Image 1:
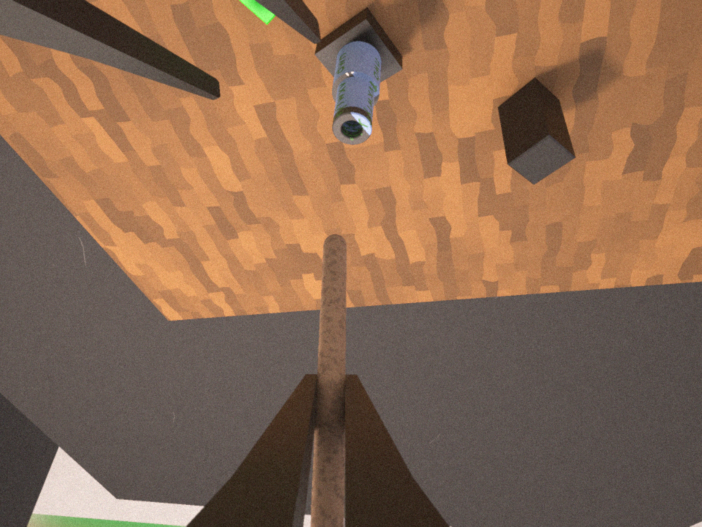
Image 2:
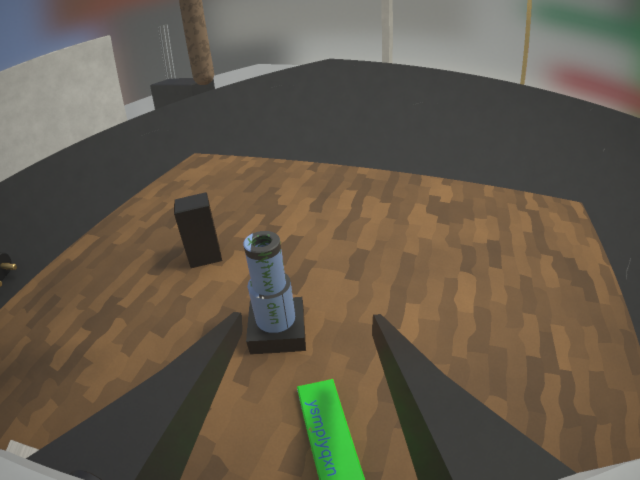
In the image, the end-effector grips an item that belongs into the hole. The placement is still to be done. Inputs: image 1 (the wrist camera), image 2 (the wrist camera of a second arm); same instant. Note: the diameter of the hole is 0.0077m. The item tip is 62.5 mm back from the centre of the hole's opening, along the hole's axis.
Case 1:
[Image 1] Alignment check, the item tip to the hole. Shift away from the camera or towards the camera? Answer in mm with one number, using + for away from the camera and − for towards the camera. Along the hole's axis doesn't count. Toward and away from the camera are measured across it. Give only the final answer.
13.4

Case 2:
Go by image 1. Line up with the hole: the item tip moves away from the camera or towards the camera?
Away

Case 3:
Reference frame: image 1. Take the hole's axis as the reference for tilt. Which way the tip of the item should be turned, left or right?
It should be turned to the right.

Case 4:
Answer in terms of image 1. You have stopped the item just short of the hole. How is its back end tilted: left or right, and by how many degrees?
Right, 4°
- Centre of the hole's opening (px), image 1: (351, 129)
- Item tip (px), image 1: (335, 237)
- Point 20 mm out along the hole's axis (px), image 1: (347, 167)
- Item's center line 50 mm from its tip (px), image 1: (330, 418)
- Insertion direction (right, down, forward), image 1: [0.07, -0.78, 0.62]
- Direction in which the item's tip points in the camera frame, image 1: [0.00, -0.78, 0.62]
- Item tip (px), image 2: (205, 84)
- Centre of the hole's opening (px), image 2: (261, 240)
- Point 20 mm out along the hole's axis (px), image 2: (254, 194)
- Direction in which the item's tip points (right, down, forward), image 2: [0.10, 0.83, 0.55]
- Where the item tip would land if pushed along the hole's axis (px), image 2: (238, 260)
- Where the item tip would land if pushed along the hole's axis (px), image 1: (350, 97)
